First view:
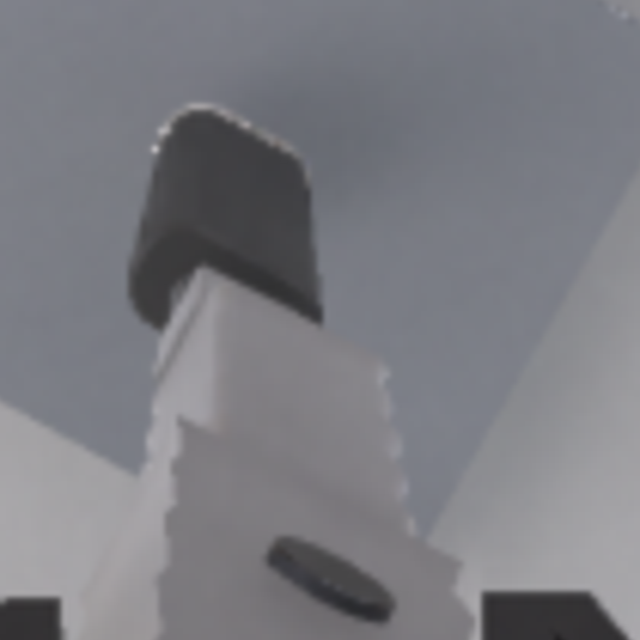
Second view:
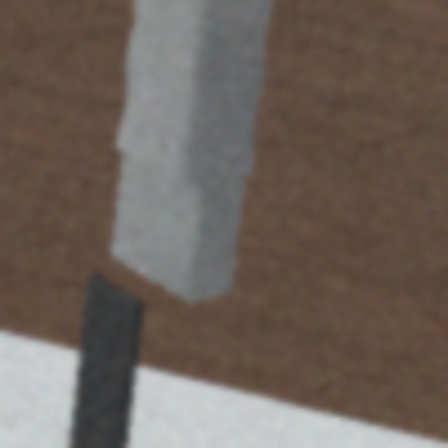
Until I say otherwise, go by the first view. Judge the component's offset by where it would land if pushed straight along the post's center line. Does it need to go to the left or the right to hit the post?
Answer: left
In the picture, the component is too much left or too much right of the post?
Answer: Too much right
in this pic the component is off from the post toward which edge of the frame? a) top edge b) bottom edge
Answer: a
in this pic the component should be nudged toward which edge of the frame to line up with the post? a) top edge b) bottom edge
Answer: b
